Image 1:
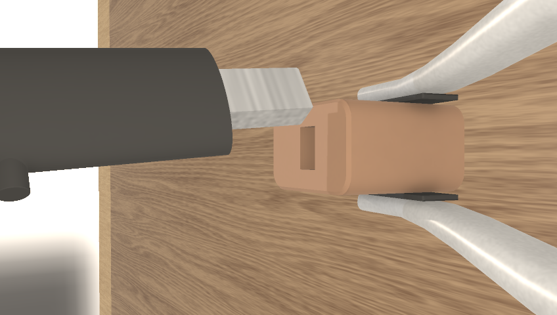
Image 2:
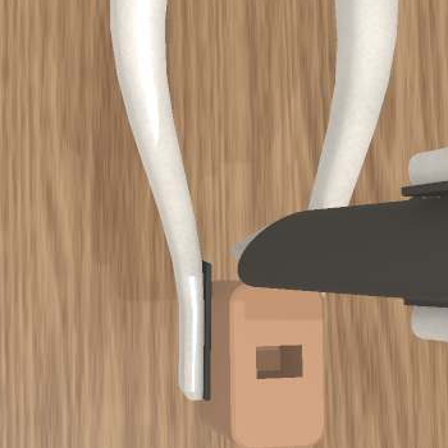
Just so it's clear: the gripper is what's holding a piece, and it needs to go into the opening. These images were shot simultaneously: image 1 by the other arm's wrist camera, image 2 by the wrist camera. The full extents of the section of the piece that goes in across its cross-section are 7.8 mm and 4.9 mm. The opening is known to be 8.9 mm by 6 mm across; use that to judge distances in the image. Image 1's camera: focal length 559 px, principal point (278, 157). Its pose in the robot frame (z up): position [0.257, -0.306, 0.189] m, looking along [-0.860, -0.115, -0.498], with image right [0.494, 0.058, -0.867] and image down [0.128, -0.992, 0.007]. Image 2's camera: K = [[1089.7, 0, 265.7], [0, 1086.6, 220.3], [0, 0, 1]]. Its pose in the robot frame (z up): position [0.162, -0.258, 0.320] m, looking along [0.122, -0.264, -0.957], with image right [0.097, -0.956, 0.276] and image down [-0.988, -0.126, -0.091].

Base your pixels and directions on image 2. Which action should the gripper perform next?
Tilt the piece's back end 5° nearer to the camera, pivoting on its leading end. Twist it 30° clockwise, as seen from its back end. Shift the piece 19.3 mm toward the bottom of the picture and 10.7 mm further from the camera. Then guide it straight in.

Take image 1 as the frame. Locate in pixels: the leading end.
(300, 96)

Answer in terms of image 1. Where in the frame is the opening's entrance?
(307, 148)

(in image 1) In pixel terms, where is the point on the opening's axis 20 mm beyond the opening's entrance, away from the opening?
(215, 147)

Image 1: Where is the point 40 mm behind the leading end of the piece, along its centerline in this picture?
(30, 108)

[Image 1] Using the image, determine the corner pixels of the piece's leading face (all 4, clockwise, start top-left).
(298, 67), (313, 107), (301, 124), (287, 85)

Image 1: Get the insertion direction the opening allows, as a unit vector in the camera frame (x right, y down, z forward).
[0.89, 0.00, 0.46]

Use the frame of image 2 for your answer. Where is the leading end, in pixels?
(254, 248)

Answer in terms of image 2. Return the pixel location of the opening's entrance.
(279, 361)

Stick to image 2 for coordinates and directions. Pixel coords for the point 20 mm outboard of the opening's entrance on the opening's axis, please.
(313, 371)

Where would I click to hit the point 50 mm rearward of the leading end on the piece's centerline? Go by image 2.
(389, 246)

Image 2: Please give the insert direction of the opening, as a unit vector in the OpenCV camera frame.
[-0.27, 0.04, 0.96]

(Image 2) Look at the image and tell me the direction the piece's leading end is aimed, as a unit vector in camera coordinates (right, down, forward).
[-0.35, 0.03, 0.93]

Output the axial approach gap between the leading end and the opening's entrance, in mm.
13.3 mm

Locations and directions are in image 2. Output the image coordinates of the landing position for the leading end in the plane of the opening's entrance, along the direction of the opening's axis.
(235, 250)

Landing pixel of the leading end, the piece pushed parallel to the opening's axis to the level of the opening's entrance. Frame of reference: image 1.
(367, 100)
